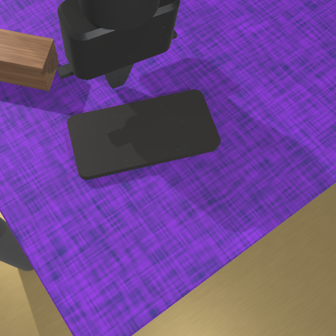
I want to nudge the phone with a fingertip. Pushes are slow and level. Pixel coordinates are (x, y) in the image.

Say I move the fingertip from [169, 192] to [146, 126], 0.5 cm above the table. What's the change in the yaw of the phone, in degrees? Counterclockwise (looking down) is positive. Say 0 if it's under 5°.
14
